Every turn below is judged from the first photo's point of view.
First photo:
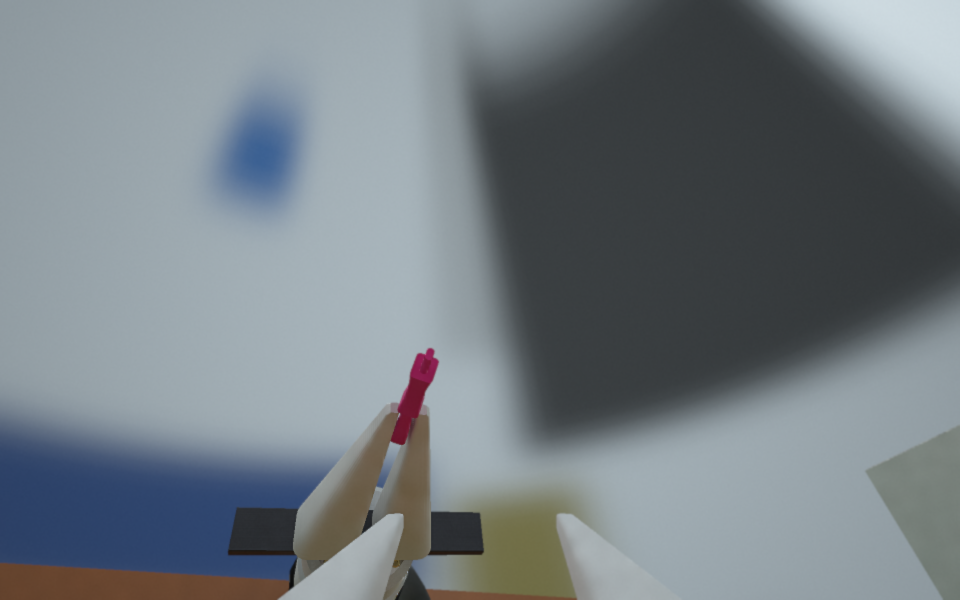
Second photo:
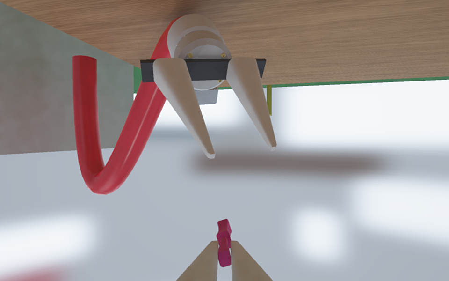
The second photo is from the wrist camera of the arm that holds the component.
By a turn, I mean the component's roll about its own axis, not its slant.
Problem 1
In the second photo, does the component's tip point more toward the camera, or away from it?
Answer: Away
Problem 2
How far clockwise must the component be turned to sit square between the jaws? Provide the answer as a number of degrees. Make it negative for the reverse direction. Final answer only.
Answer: -17
